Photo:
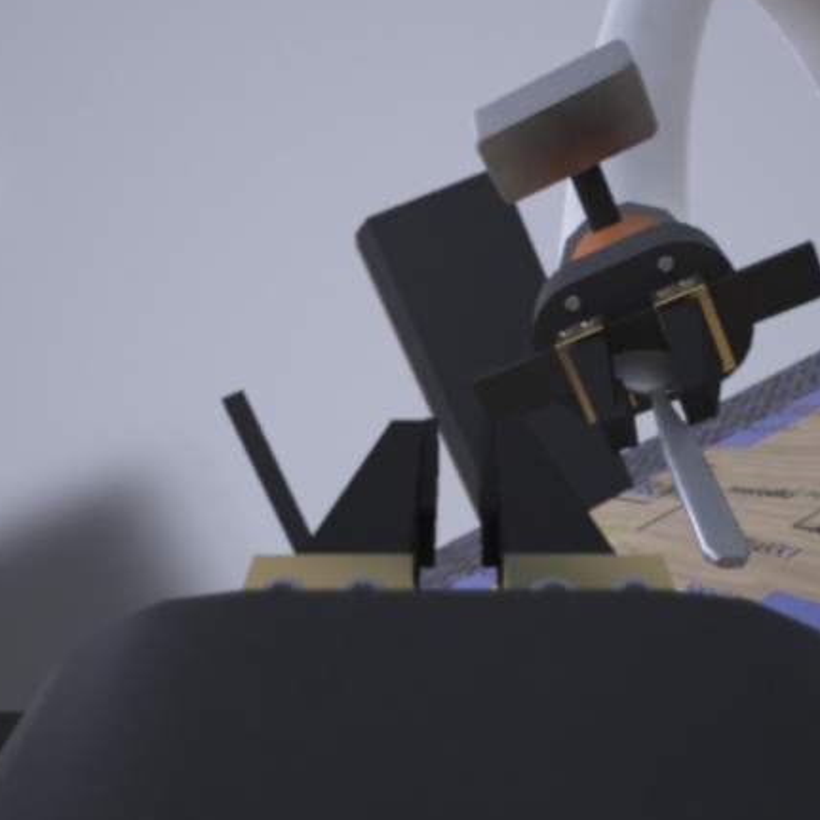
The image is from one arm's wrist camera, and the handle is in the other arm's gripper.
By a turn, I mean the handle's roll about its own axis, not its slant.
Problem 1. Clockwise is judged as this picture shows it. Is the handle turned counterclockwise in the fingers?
no

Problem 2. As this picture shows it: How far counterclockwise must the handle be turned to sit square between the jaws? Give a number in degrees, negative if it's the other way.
+19

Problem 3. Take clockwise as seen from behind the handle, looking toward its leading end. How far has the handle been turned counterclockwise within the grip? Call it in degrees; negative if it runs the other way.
+19

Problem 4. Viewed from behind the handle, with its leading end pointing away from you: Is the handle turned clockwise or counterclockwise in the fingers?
counterclockwise
